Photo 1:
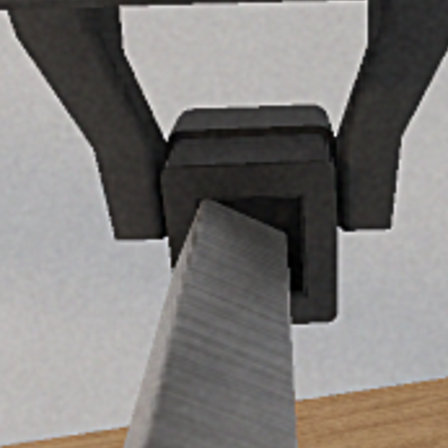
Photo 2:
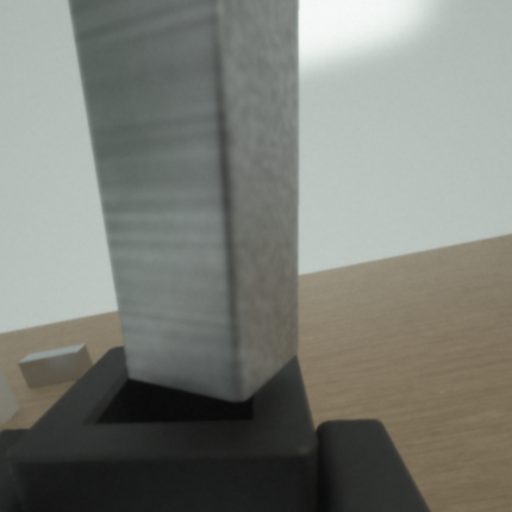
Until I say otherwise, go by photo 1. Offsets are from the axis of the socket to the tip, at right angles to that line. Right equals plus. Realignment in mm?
4 mm
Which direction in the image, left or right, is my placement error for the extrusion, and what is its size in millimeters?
Left, 4 mm
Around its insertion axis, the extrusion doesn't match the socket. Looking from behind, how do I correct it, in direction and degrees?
Counter-clockwise by 27°
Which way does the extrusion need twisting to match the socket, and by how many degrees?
Counterclockwise, 27°
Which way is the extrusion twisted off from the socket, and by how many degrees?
Clockwise, 27°
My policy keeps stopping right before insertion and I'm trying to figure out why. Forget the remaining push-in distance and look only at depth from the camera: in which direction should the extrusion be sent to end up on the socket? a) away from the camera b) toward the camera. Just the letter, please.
b
